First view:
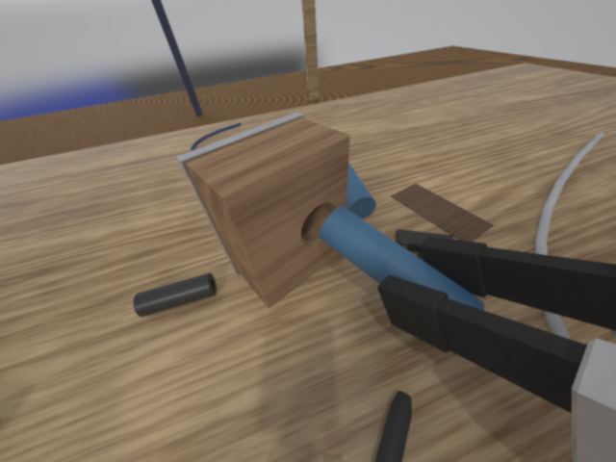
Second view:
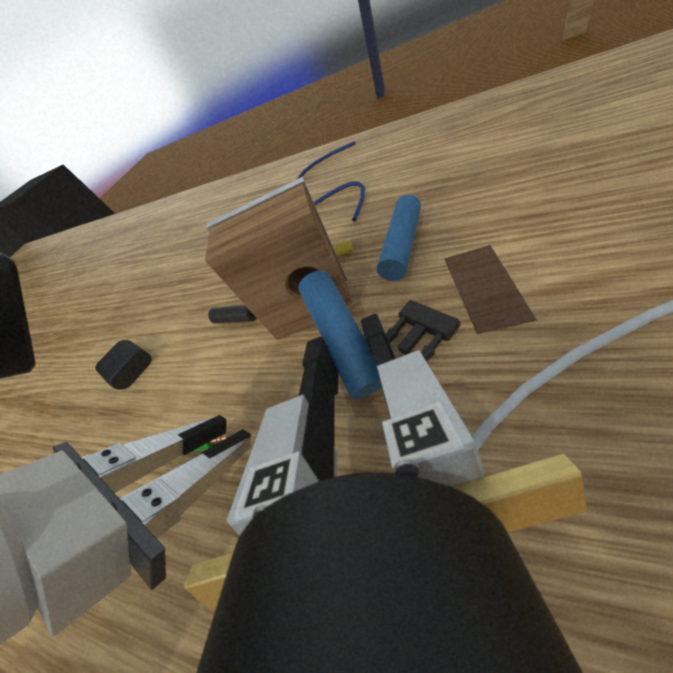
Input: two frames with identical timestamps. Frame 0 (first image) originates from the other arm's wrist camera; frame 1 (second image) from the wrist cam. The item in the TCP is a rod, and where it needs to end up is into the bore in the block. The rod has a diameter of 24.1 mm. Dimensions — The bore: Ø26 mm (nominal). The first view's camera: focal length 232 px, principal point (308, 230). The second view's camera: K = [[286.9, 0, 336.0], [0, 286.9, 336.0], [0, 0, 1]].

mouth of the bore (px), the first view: (319, 224)
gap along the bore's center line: 3.7 mm
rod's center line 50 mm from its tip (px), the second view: (344, 340)
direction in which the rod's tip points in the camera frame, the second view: [-0.41, -0.80, 0.44]
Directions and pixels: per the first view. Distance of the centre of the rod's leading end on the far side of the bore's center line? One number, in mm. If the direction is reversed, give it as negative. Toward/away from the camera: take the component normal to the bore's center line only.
3.6
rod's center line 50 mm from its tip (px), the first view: (403, 274)
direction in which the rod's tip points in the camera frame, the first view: [-0.76, -0.58, 0.31]
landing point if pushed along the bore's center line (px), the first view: (327, 219)
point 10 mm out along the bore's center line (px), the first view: (331, 232)
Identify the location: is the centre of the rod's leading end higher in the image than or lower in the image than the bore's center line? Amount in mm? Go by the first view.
higher, 5.2 mm
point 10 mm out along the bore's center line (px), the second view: (307, 292)
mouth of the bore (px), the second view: (306, 283)
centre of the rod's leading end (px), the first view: (331, 222)
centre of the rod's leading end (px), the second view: (314, 283)
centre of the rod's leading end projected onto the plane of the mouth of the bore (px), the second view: (313, 280)
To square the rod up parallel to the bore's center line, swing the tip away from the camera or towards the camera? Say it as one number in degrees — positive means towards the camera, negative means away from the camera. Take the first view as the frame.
-17
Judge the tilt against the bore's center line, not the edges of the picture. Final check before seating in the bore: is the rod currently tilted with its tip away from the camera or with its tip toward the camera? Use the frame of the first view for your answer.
It is tilted with its tip 17° toward the camera.
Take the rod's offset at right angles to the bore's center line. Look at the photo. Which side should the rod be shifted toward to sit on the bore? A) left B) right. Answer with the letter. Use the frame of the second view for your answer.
A
